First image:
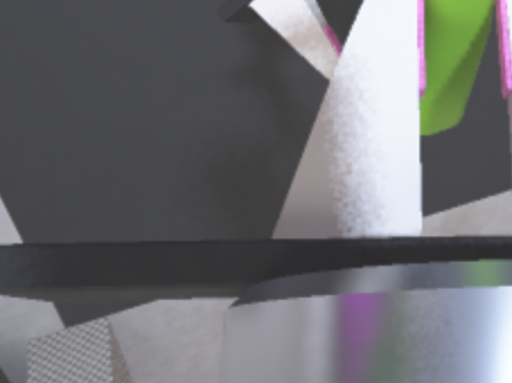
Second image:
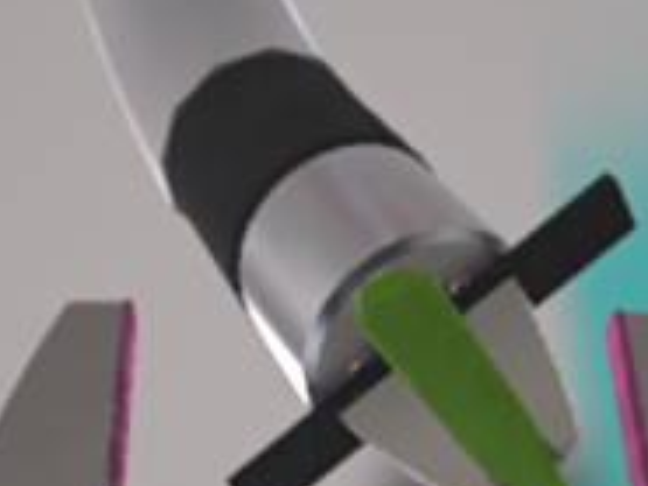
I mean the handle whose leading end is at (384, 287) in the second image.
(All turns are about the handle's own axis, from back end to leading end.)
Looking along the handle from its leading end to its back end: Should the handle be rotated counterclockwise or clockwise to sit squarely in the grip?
Counterclockwise

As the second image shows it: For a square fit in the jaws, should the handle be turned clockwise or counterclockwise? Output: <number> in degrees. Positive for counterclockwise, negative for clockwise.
+20

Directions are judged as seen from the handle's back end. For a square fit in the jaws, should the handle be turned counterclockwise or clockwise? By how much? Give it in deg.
Clockwise, 20°

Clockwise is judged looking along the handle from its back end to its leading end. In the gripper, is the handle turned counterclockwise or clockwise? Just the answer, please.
Counterclockwise
